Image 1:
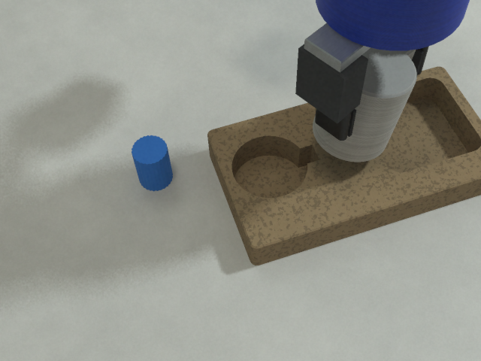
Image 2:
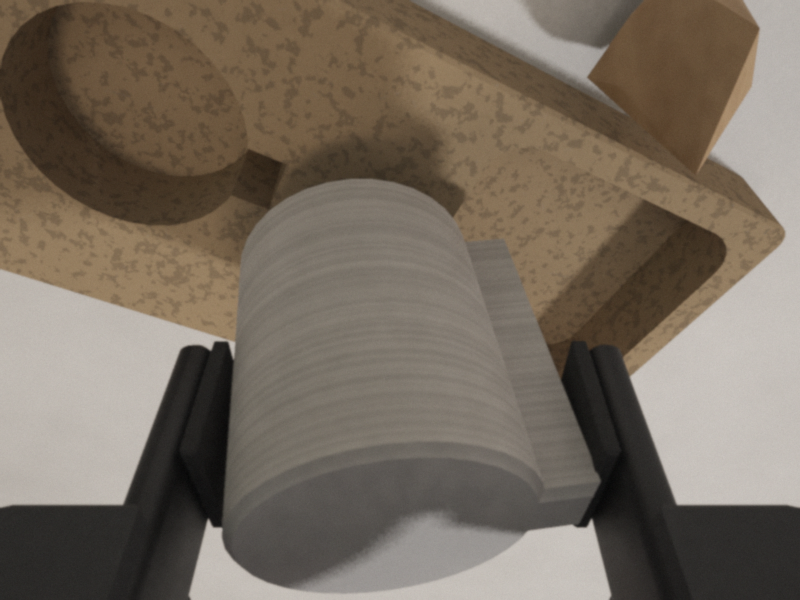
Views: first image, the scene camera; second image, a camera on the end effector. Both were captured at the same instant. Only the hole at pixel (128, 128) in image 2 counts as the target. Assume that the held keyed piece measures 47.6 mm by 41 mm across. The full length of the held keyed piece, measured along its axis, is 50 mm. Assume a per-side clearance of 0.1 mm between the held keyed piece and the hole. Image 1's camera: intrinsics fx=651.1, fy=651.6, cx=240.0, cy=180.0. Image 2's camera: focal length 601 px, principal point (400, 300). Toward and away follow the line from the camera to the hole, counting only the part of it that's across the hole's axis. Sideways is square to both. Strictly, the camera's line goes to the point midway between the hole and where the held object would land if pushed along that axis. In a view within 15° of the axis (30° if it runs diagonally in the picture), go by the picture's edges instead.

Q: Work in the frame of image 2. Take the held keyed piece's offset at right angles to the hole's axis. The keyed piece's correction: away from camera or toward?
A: Toward the camera.
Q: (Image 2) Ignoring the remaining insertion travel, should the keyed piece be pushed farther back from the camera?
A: No.
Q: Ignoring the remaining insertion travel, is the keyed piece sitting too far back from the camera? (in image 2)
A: Yes.
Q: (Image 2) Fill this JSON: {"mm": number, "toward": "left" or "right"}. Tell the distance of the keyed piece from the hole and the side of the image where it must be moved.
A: {"mm": 44.8, "toward": "left"}
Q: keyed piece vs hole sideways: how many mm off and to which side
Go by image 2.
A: 44.8 mm, right
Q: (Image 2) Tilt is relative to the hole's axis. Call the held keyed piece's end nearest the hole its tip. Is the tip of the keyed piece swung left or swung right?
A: It's swung left.
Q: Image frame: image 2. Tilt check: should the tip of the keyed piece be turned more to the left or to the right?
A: right
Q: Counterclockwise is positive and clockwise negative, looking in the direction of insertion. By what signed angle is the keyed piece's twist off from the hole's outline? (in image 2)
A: +26°
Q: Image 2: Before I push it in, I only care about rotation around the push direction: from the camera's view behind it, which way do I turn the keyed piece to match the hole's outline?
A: Clockwise
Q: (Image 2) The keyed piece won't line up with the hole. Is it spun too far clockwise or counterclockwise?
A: It's spun 26° too far counterclockwise.
